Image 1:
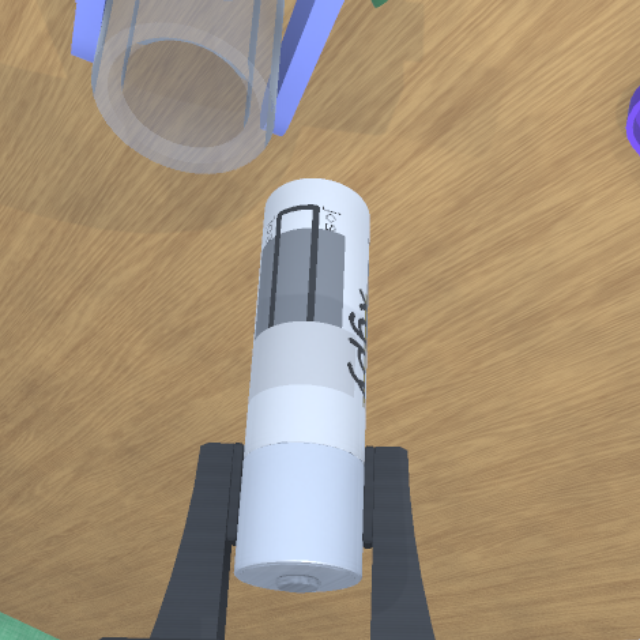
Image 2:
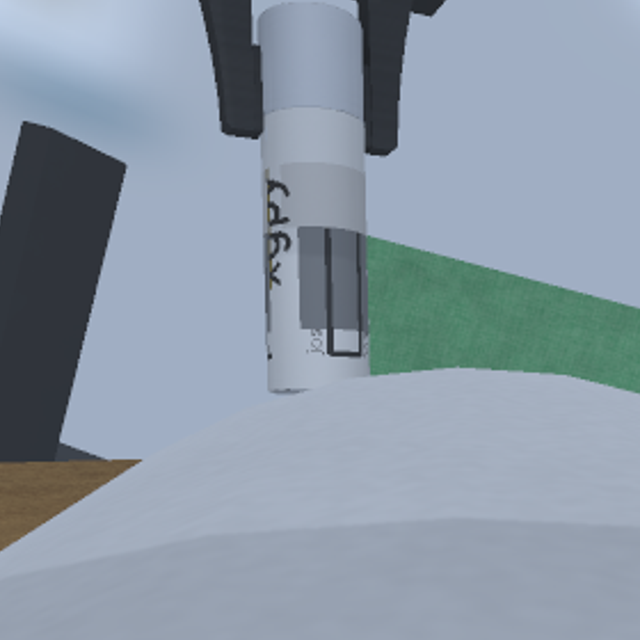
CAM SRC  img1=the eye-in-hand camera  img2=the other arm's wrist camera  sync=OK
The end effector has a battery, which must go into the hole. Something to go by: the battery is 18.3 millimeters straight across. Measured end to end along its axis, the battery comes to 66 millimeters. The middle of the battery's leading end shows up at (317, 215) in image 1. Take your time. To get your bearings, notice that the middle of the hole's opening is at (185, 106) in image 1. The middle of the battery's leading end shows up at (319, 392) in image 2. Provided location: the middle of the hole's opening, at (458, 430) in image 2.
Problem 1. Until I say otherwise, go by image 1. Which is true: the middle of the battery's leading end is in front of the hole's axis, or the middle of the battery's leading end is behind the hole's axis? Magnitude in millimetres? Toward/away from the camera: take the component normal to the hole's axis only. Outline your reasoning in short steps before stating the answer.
Image 1: tip at (317, 215), hole at (185, 106)
Image 2: tip at (319, 392), hole at (458, 430)
Let g be the gap along the axis, d the offset away from image 1's camera, and s the offset to the right in image 1
s ≈ 23.0 mm
In image 1 it looks 10.9 mm out along the axis: 0.69 g + 0.72 d - 0.09 s = 10.9
In image 2 it looks 7.3 mm out along the axis: 1.0 g + 0.01 d = 7.3
Solving: g = 7.2 mm, d = 11.1 mm
Answer: Behind, 11.1 mm

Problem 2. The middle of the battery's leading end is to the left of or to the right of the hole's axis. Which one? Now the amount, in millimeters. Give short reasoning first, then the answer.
Tip at (317, 215), hole at (185, 106)
Gap along the axis ≈ 7.2 mm
Pushed straight in, it lands at (319, 183)
Its miss has a component of 140.5 px to the right
Scale that way ≈ 6.1 px/mm
Offset = 140.5 / 6.1 = 23.0 mm
Answer: Right, 23.0 mm

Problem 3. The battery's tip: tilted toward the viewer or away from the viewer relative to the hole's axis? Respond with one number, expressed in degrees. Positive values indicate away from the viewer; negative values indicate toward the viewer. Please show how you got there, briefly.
If it were straight, the battery would be seen about 49° from end-on
It's seen about 49° from end-on
Its back end leans 49 - 49 = 0°
Answer: 0
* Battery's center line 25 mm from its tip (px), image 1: (311, 339)
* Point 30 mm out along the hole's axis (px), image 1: (163, 262)
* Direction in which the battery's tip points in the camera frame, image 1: [0.01, -0.94, 0.35]
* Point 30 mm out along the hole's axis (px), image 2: (455, 257)
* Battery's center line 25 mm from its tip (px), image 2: (315, 253)
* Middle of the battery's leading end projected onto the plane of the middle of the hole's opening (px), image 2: (320, 432)

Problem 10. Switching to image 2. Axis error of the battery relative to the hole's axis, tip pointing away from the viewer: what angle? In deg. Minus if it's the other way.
0
